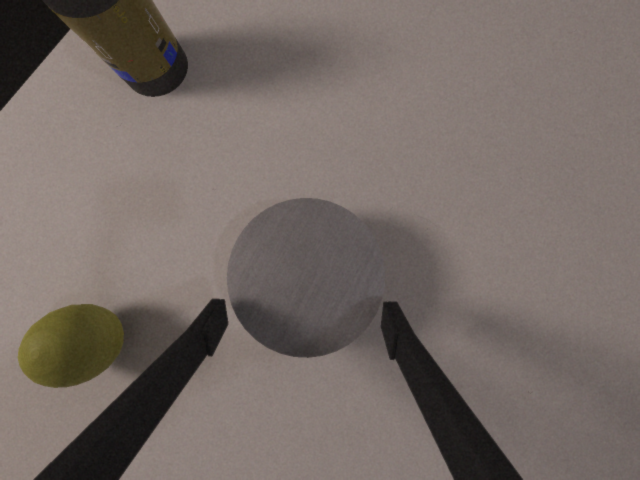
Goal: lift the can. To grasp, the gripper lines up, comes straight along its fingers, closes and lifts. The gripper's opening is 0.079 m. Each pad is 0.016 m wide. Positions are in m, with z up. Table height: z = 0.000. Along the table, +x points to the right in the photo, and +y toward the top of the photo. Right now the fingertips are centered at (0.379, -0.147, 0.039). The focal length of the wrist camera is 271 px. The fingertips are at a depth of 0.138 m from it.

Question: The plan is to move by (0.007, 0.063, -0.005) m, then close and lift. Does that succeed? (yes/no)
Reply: no

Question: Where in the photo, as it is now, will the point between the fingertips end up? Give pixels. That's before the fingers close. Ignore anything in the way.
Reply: (318, 196)

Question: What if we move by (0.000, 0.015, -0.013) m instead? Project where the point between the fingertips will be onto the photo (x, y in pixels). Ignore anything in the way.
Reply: (305, 283)

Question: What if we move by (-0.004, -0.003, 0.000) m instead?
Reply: (296, 319)

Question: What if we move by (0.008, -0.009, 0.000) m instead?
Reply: (319, 332)
